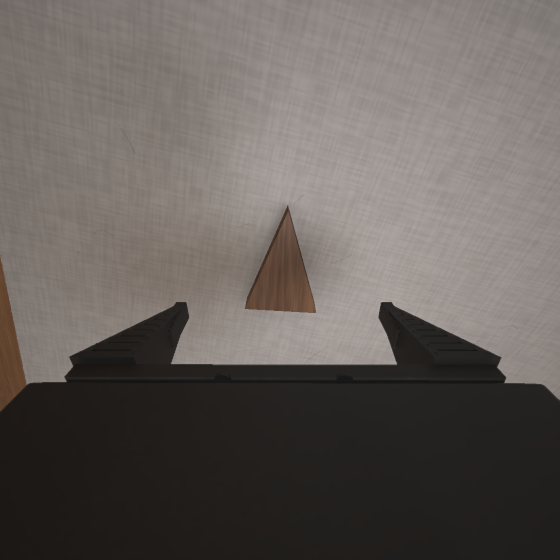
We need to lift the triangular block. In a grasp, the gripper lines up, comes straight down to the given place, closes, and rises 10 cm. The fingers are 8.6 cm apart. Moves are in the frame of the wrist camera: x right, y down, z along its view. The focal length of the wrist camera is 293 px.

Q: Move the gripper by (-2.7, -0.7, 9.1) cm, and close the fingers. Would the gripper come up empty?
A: Yes.

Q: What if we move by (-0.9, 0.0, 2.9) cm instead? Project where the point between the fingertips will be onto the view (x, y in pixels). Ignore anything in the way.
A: (266, 304)

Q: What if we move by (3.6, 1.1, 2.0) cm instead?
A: (351, 327)
